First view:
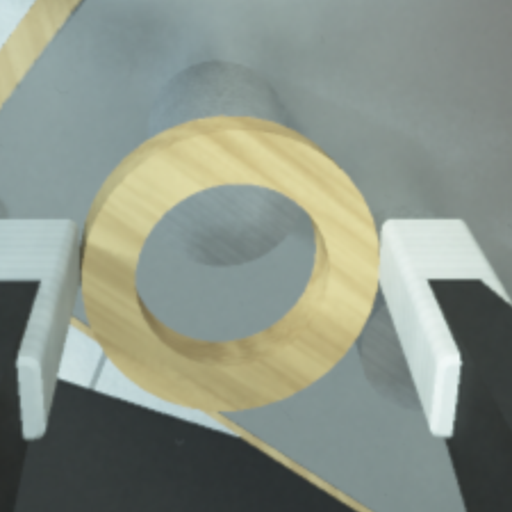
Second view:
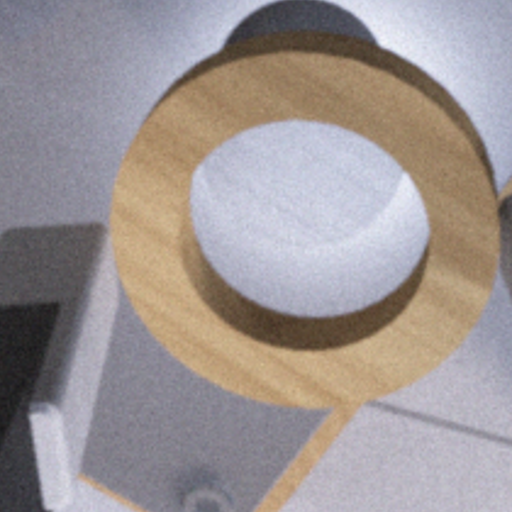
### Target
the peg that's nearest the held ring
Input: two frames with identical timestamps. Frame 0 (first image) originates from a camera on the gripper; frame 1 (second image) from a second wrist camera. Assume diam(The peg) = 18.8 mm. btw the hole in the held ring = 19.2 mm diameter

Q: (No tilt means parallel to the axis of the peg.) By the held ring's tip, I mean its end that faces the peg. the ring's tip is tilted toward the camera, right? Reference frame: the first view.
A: no
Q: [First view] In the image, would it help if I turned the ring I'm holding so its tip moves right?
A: Yes
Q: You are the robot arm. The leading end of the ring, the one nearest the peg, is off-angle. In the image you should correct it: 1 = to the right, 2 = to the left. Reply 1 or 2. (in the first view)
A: 1
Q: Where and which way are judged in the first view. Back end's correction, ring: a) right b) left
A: b
